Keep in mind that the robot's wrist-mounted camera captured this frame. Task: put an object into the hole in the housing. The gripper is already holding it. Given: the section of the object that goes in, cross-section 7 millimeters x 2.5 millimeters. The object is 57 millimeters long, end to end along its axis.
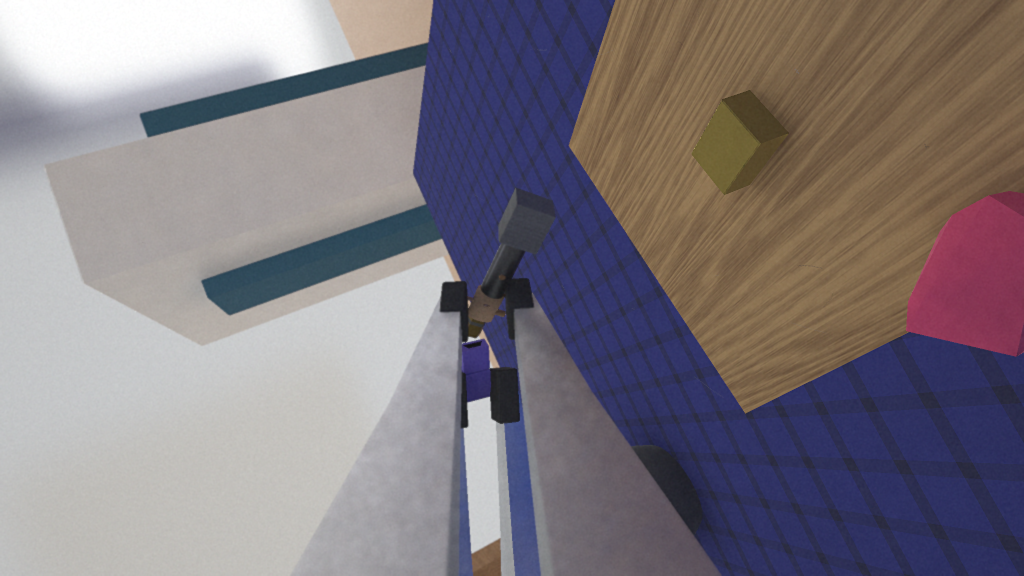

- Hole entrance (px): [473, 345]
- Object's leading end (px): [470, 334]
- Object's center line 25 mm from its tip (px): [496, 282]
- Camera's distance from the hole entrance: 20.9 cm
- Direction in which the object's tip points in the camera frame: [-0.38, 0.74, 0.56]
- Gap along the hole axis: 0.72 cm
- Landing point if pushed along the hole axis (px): [471, 351]
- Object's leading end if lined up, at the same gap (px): [472, 328]

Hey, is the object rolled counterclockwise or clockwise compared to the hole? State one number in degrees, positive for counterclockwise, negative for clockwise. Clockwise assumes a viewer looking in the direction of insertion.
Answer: -17.8

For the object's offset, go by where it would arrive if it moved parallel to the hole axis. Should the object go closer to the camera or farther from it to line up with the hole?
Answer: Farther

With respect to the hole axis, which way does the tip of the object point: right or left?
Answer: Left

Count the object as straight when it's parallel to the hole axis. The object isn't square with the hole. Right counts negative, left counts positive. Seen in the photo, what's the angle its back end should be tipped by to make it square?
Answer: 22.6°

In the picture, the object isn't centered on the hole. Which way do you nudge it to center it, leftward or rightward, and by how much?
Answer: Rightward, 0.9 mm

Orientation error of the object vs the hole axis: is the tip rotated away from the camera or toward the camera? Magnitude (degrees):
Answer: 11.0° away

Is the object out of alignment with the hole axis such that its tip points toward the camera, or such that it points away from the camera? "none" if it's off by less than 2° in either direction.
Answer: Away
